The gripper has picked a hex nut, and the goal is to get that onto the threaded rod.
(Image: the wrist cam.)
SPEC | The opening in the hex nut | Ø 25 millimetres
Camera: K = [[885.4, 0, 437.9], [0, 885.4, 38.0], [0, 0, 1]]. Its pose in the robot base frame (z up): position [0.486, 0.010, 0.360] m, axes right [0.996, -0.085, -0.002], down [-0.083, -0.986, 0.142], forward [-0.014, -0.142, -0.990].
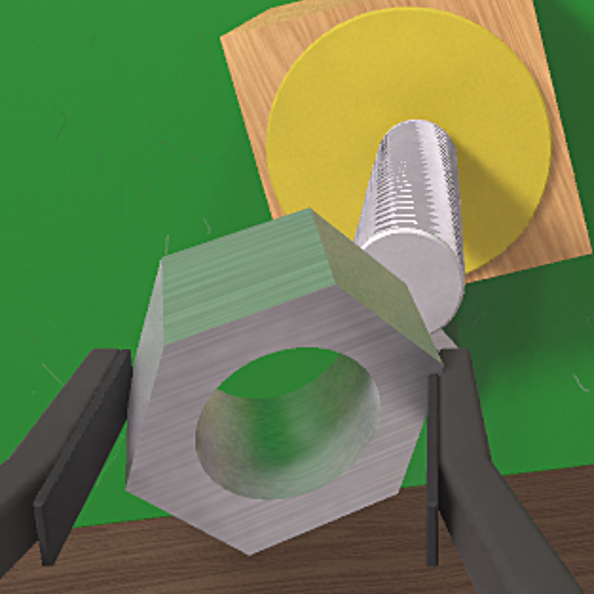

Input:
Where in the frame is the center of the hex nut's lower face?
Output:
(271, 332)
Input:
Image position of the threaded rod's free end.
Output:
(404, 286)
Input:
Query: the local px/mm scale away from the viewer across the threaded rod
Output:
4.9
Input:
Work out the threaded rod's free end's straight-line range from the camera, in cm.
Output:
17.8 cm
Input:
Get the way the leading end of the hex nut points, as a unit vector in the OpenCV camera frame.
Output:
[-0.30, -0.32, 0.90]
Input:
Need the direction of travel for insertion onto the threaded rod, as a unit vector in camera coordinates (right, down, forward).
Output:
[0.00, -0.14, 0.99]
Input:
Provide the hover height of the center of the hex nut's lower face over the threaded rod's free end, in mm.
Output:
33 mm
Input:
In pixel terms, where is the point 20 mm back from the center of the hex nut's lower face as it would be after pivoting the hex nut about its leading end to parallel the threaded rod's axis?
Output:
(243, 402)
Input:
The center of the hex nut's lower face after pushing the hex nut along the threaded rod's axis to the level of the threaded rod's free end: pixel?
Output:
(303, 251)
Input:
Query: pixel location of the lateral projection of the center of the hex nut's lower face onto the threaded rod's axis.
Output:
(396, 374)
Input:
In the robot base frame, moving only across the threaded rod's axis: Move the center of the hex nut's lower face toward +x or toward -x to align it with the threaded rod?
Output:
+x
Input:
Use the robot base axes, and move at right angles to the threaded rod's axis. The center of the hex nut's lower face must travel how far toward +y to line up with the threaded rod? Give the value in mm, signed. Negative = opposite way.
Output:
-9
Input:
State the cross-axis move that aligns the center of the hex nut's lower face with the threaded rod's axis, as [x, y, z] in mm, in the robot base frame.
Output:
[18.8, -8.7, 0.0]
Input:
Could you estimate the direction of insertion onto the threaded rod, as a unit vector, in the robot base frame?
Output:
[0.00, 0.00, -1.00]
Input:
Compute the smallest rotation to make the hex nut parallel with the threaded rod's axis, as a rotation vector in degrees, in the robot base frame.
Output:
[-13, -17, 0]
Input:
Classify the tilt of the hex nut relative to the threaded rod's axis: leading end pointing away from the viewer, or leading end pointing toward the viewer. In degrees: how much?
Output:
toward, 7 degrees
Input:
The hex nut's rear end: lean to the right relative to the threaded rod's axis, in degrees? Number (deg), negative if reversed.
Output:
20
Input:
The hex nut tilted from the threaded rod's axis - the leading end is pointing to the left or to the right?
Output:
left
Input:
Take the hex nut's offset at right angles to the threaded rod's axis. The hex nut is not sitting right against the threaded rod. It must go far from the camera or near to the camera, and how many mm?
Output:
Far from the camera, by 2 mm.
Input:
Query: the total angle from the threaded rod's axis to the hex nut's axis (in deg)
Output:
21 degrees
